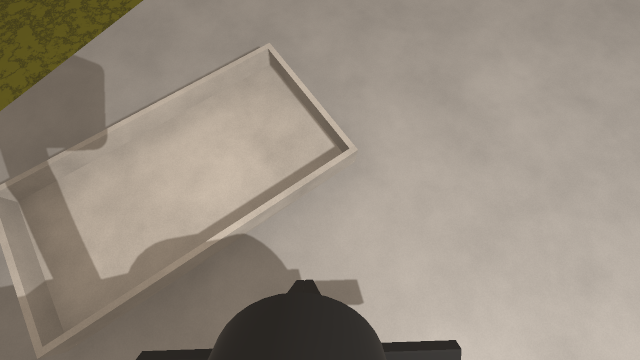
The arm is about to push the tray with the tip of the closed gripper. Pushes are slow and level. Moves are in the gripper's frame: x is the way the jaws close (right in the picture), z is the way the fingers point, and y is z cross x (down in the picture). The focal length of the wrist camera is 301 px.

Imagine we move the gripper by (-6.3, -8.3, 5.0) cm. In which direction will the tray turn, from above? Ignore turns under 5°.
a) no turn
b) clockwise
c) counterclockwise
c

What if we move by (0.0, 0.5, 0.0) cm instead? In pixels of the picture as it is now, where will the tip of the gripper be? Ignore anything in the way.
(305, 293)

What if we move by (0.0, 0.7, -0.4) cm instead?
(305, 302)

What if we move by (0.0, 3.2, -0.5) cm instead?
(307, 342)

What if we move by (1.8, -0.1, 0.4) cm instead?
(336, 279)
